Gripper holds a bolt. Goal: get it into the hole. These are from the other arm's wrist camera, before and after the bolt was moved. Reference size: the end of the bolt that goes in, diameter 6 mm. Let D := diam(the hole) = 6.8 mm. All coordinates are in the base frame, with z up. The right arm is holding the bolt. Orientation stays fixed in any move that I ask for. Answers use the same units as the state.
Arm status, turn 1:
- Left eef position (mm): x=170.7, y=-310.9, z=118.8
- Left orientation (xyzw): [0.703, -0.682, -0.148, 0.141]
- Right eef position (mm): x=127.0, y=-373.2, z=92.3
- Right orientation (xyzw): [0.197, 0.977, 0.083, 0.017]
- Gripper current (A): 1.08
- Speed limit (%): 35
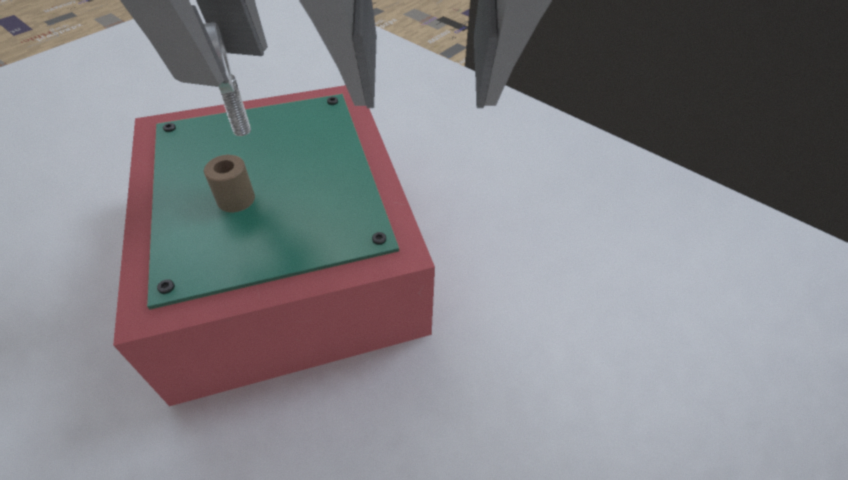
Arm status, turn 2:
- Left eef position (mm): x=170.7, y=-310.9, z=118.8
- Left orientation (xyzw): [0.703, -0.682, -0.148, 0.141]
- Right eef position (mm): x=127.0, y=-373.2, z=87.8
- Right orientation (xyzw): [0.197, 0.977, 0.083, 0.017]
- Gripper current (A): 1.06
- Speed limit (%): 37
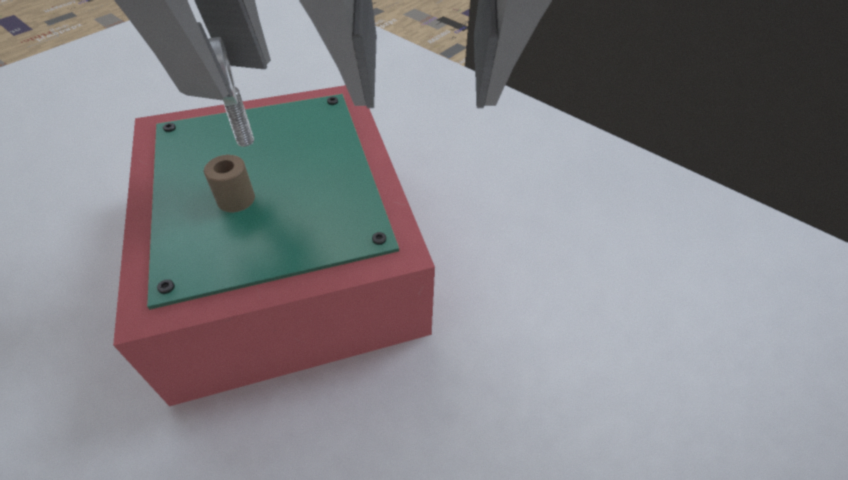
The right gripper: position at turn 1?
x=127.0, y=-373.2, z=92.3
